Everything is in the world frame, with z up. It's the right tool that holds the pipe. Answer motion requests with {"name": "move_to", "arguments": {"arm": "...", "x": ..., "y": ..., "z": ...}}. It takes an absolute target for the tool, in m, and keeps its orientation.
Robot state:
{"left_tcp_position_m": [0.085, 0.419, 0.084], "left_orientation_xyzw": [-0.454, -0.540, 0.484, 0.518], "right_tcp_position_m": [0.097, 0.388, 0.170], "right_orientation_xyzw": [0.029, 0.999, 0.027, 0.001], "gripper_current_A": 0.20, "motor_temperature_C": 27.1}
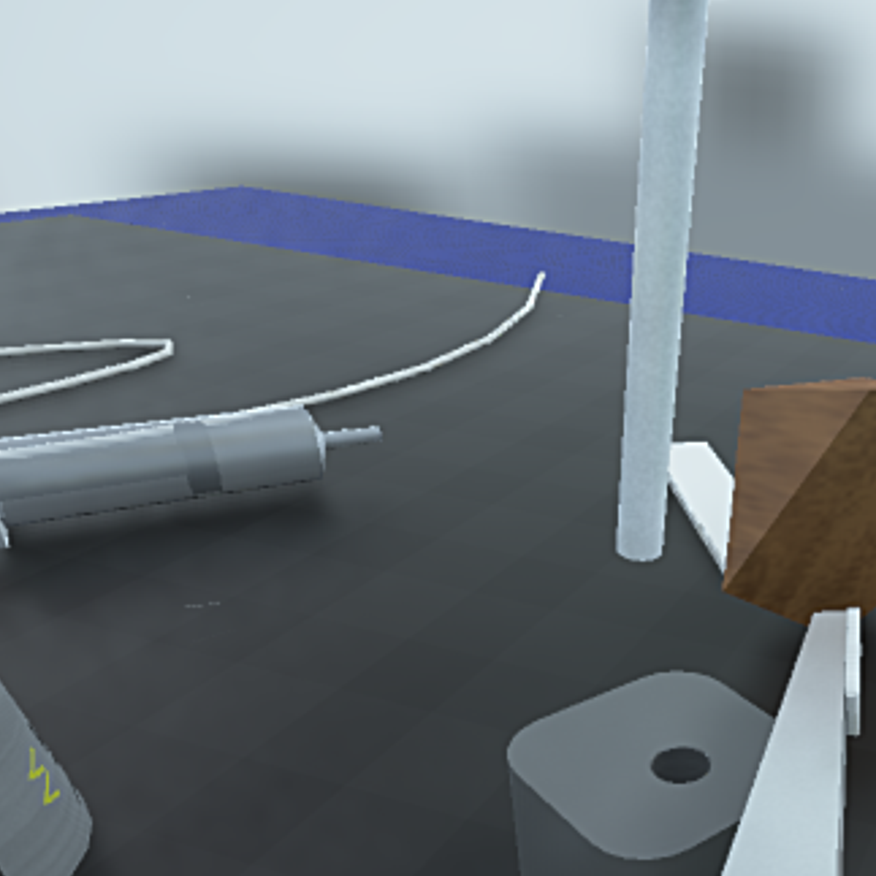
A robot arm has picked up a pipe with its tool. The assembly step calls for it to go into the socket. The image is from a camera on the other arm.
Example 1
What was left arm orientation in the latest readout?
[-0.454, -0.540, 0.484, 0.518]
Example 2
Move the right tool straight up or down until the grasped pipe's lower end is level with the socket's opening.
{"name": "move_to", "arguments": {"arm": "right", "x": 0.097, "y": 0.388, "z": 0.144}}
